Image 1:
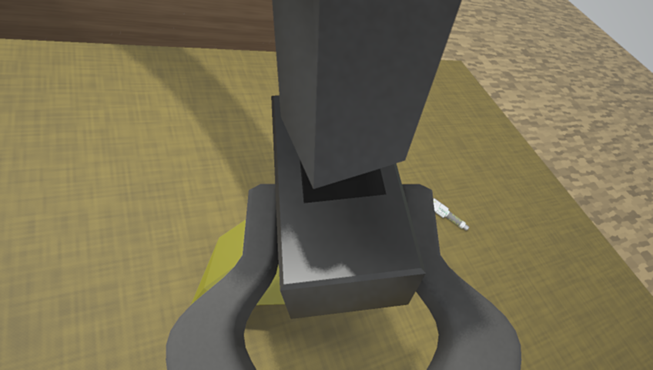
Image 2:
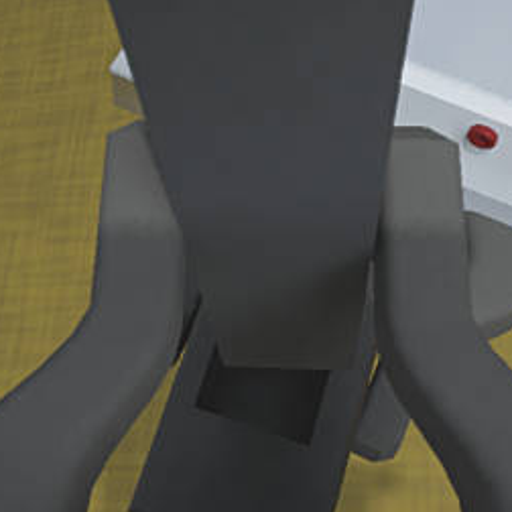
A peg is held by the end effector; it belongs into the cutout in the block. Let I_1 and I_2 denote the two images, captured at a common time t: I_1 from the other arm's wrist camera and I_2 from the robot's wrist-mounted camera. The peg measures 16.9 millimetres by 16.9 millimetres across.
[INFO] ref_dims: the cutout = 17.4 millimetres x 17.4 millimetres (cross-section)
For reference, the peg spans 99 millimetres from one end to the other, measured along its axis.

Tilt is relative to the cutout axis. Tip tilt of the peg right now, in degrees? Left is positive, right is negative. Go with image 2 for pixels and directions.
-4°

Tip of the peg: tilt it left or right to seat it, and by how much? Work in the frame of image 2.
Left by 4°

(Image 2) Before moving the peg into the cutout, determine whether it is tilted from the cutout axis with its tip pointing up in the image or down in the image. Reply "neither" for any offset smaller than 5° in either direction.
neither

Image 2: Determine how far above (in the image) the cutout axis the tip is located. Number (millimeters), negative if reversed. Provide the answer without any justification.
+5

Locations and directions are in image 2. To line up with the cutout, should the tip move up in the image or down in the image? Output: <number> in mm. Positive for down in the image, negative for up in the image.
+5

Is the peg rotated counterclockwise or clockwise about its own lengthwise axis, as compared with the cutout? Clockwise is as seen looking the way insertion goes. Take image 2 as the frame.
Counterclockwise

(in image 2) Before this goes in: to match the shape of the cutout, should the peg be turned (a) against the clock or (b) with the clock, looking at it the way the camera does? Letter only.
b
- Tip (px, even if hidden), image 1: [340, 141]
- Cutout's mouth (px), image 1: [339, 165]
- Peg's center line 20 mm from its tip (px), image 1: [351, 46]
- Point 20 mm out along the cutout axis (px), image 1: [340, 98]
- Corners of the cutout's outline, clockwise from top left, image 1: [297, 139], [371, 131], [386, 194], [303, 203]
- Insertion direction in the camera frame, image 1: [0.02, 0.55, 0.83]
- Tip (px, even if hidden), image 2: [290, 306]
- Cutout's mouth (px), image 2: [269, 367]
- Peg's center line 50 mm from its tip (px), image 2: [281, 154]
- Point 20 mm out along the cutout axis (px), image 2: [273, 334]
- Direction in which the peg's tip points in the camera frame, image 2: [0.05, 0.48, 0.87]
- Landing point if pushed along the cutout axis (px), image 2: [285, 333]
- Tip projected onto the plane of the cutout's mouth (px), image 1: [339, 186]
